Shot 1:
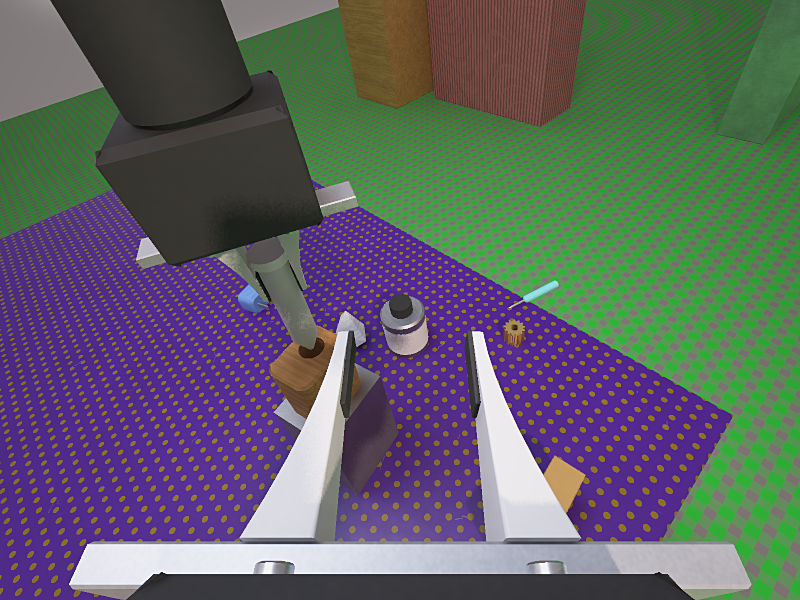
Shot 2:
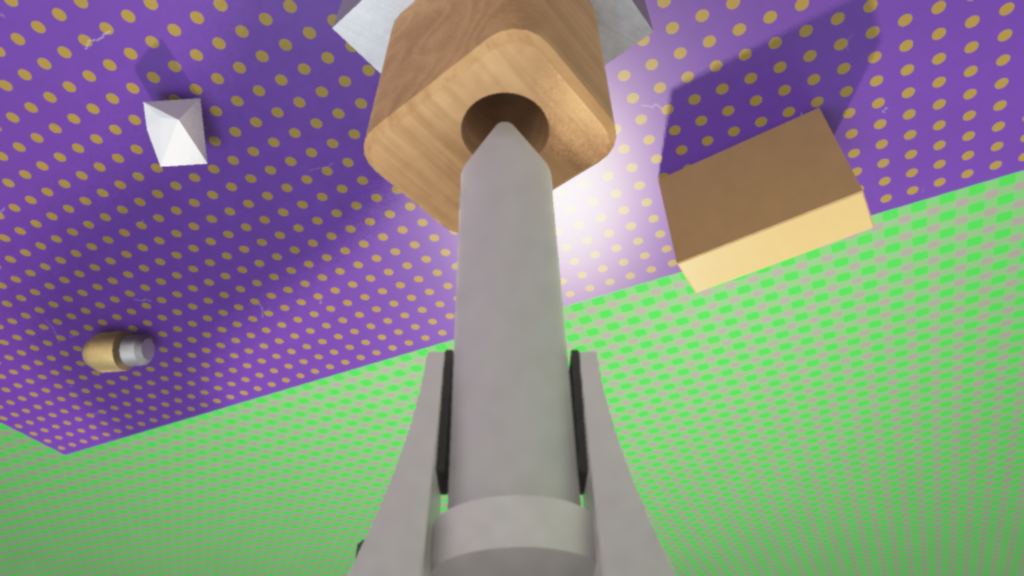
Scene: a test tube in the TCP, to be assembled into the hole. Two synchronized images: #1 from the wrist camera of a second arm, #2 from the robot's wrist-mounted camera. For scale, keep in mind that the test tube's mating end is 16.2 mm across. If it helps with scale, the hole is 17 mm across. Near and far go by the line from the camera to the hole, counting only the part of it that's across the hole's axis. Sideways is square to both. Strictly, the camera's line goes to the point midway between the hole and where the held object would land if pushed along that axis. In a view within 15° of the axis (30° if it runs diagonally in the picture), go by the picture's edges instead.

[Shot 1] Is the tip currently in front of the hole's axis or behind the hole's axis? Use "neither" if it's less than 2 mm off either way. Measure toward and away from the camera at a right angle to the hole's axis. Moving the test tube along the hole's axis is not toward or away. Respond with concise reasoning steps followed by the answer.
Shot 1: tip at x=311, y=346, hole at x=311, y=347
Shot 2: tip at x=504, y=130, hole at x=505, y=131
Let g be the gap along the axis, d the offset away from shot 1's camera, and s the offset to the right in shot 1
s ≈ 0.0 mm
In shot 1 it looks 0.4 mm out along the axis: 0.66 g + 0.75 d = 0.4
In shot 2 it looks -0.2 mm out along the axis: 0.58 g - 0.8 d - 0.17 s = -0.2
Solving: g = 0.2 mm, d = 0.4 mm
Final answer: neither

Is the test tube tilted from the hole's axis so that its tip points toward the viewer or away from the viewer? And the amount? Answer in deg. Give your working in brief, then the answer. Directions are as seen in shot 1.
If it were straight, the test tube would be seen about 42° from end-on
It's seen about 39° from end-on
Its back end leans 42 - 39 = 3° toward the viewer, so its tip points away from the viewer
Final answer: 3 deg away

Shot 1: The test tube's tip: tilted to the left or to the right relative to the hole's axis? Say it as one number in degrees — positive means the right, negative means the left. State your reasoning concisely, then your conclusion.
Tip at x=311, y=346
50 mm back along its center line: x=286, y=294
If it were straight, that would be at x=284, y=292
The difference has a component of 1.4 px to the right
At about 1.89 px/mm, that's 1.4 / 1.89 = 0.7 mm
Its back end leans asin(0.7 / 50) = 1° that way, so its tip points to the left
Final answer: -1

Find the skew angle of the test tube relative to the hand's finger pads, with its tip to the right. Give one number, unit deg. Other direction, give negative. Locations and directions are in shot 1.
-1
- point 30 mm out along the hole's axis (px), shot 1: x=296, y=317
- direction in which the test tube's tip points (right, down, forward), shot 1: [0.09, 0.67, 0.74]
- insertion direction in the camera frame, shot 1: [0.12, 0.69, 0.71]
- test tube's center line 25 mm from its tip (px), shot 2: x=507, y=222
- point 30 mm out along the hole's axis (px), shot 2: x=503, y=240
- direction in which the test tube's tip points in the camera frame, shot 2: [-0.02, -0.77, 0.64]
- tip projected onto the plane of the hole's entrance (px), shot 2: x=504, y=129
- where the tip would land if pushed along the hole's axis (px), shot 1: x=311, y=347

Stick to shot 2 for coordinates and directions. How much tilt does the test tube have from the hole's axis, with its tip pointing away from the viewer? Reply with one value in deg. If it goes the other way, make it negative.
-2

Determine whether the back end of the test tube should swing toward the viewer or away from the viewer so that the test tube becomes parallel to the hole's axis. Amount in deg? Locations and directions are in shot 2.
2 deg toward

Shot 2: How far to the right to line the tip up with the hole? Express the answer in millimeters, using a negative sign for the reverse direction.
0.1
